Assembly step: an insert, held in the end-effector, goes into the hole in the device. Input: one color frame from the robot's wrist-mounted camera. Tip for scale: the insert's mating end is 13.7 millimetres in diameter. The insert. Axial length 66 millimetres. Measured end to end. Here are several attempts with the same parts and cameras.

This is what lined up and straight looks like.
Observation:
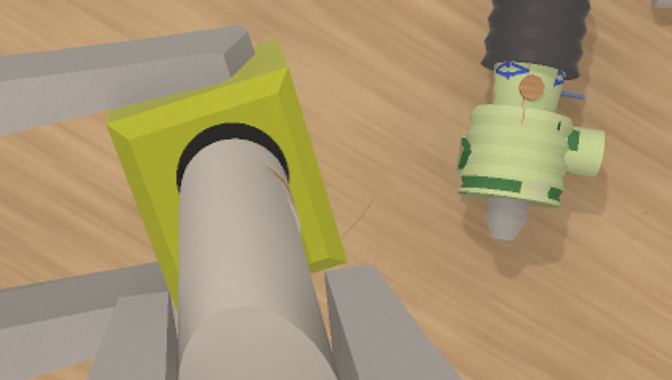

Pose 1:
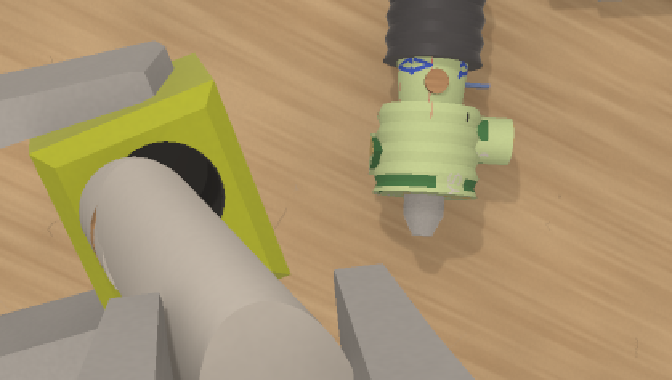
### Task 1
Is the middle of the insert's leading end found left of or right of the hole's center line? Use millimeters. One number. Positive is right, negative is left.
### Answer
-4.4
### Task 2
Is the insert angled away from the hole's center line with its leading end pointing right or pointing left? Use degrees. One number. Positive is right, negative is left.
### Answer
-7

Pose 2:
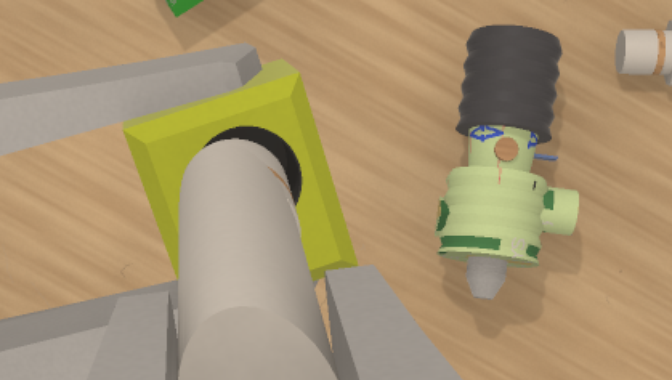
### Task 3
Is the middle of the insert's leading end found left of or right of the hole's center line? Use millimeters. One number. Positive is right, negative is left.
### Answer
-2.3
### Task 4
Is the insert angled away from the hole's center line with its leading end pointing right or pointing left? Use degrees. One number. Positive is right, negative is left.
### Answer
2
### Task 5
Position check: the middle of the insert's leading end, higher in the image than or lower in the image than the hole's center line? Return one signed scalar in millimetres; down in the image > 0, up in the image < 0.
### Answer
-0.5

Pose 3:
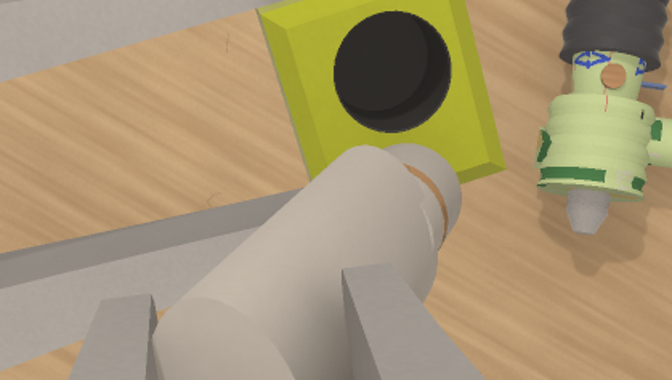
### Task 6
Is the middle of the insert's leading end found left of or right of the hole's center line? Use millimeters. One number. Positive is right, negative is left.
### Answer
1.9
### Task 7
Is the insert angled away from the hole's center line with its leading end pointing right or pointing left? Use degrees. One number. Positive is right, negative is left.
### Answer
22
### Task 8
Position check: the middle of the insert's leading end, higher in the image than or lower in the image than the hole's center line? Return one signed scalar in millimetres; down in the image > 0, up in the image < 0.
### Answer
14.9

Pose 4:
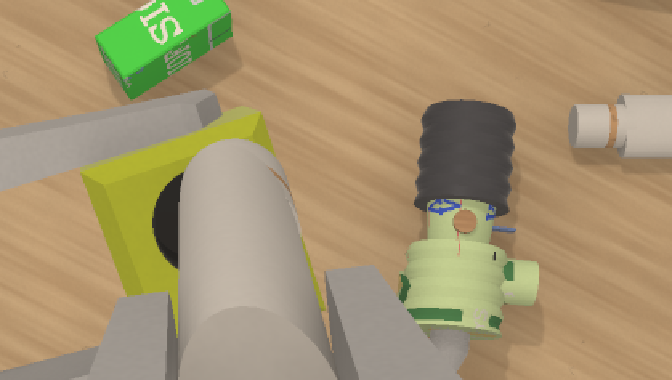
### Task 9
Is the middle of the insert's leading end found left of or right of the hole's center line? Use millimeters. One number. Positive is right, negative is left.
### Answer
3.0
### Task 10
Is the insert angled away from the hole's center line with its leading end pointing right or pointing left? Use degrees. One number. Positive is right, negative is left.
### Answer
4
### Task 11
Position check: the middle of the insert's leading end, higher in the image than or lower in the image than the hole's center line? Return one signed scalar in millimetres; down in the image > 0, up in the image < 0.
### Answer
-4.5

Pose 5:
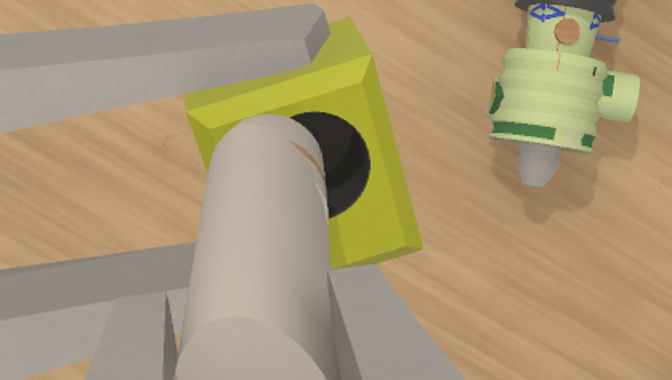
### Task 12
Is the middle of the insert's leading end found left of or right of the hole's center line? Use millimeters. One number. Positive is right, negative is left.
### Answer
-5.4
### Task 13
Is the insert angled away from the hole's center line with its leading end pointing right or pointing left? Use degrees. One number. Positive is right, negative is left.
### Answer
4
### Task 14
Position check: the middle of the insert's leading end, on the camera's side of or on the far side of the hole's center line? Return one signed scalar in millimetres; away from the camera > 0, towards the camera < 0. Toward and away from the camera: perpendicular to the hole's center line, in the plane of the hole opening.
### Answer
-2.7

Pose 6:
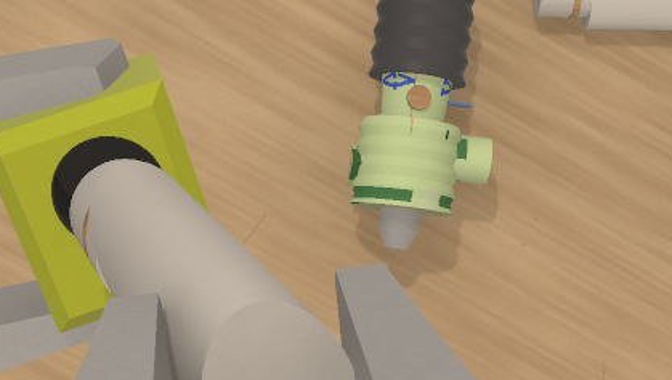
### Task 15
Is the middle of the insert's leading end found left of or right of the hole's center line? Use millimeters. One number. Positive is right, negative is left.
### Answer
1.5
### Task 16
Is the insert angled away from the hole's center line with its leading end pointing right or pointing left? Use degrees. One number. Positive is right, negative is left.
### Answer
-9
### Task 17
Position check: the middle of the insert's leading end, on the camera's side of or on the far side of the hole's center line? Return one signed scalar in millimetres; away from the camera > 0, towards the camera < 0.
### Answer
0.8

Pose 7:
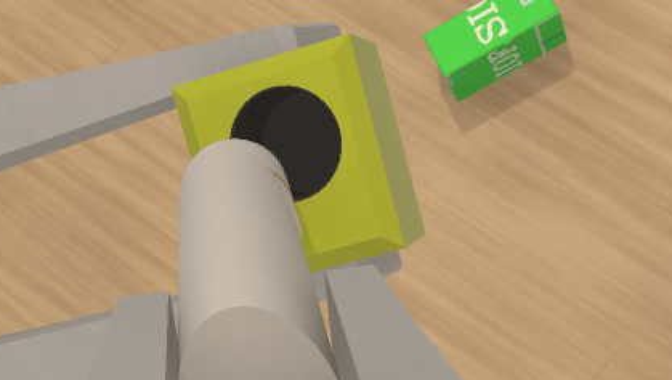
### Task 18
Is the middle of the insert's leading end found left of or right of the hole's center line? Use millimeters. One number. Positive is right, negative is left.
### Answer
-5.8
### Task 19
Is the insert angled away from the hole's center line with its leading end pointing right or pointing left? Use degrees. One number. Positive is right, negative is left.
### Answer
-17
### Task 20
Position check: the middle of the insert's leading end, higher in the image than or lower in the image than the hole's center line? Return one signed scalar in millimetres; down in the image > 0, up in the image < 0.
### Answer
5.7
